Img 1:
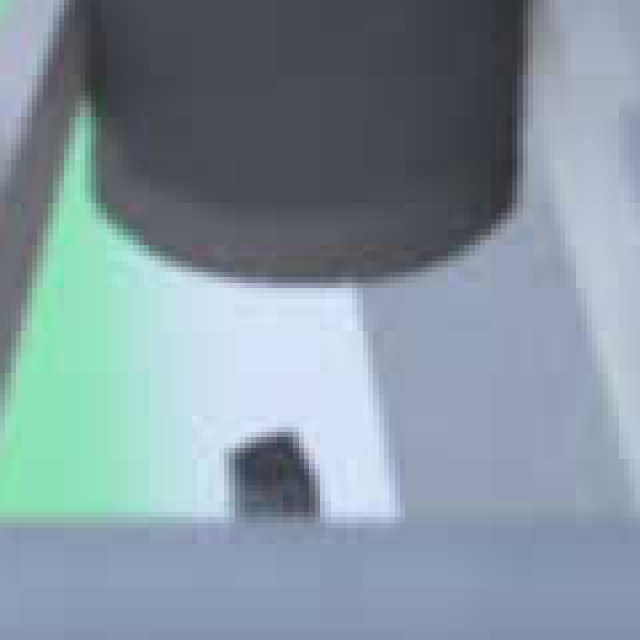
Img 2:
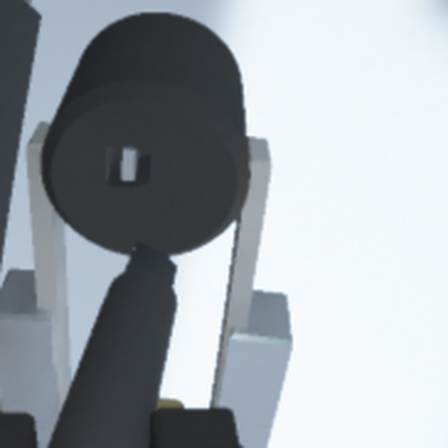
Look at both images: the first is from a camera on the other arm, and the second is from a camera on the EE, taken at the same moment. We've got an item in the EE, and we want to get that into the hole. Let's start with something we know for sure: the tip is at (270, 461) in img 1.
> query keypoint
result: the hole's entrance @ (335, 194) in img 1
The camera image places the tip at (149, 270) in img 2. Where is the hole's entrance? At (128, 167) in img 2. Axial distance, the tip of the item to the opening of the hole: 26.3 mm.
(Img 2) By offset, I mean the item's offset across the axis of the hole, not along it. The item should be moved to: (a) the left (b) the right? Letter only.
a

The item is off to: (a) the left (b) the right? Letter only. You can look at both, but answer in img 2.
b

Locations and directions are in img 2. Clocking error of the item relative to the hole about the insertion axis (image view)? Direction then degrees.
CW 18 deg

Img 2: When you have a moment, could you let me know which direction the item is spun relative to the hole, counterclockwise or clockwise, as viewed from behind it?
Clockwise

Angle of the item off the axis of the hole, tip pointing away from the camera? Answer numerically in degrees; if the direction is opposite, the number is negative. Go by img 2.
11

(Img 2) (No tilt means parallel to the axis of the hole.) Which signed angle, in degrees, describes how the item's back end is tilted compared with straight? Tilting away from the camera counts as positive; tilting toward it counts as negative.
-11°

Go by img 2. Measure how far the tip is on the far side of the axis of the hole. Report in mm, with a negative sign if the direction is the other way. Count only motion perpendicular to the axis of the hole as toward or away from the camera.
3

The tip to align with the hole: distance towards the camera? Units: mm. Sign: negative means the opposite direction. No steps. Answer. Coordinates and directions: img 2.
3

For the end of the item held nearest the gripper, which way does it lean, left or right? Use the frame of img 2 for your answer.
left
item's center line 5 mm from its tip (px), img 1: (273, 500)
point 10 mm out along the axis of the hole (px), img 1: (334, 292)
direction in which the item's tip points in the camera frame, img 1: [-0.05, -0.87, -0.50]
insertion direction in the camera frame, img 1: [0.01, -0.95, -0.32]
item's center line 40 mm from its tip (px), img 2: (102, 431)
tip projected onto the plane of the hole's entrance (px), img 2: (160, 185)
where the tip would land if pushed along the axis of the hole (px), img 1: (270, 208)
